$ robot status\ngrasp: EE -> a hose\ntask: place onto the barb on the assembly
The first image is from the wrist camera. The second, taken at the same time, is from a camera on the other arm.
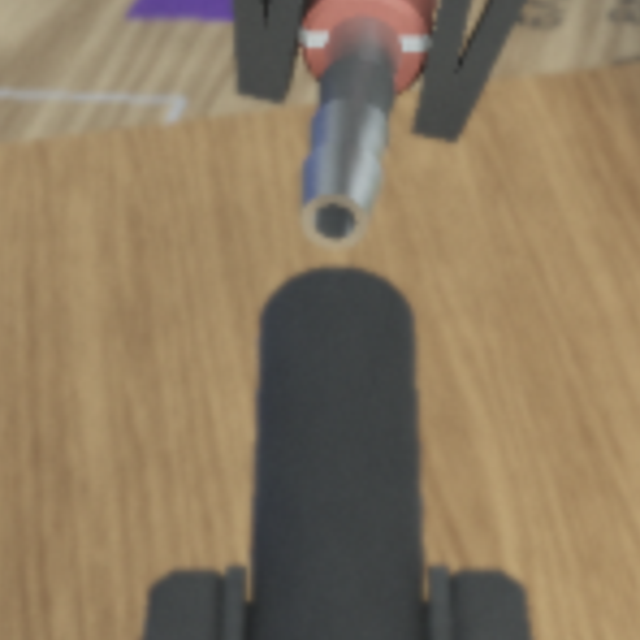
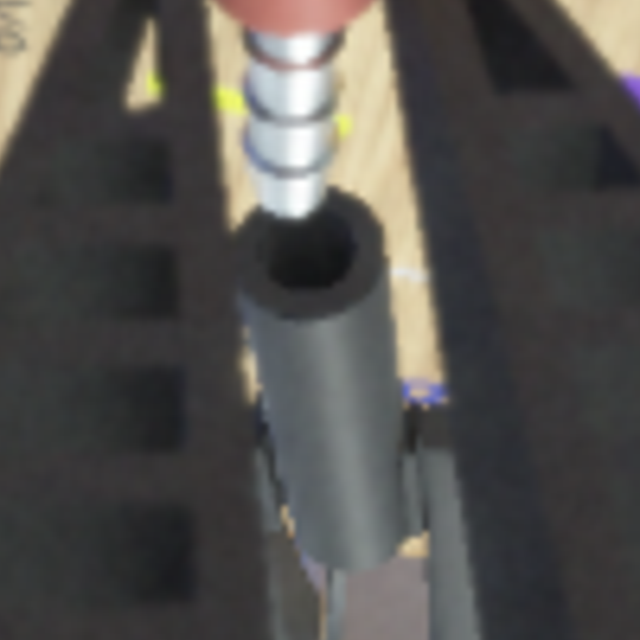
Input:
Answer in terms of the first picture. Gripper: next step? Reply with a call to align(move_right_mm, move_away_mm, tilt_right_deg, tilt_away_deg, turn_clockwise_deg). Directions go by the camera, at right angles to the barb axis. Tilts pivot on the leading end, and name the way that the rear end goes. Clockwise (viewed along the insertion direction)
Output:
align(-1.3, -0.8, -6, 0, 0)
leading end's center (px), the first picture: (337, 325)
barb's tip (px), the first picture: (334, 221)
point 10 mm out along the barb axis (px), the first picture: (318, 313)
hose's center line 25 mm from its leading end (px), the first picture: (337, 608)
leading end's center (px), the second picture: (308, 249)
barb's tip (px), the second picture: (289, 182)
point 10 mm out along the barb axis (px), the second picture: (287, 262)
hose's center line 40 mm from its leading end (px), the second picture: (348, 488)
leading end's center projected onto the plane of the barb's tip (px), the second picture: (311, 169)
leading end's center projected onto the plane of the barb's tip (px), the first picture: (351, 234)
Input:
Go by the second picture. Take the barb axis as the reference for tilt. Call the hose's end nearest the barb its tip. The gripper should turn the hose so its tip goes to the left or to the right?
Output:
So the tip goes to the right.
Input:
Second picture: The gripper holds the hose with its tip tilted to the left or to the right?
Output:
The tip is tilted to the left.
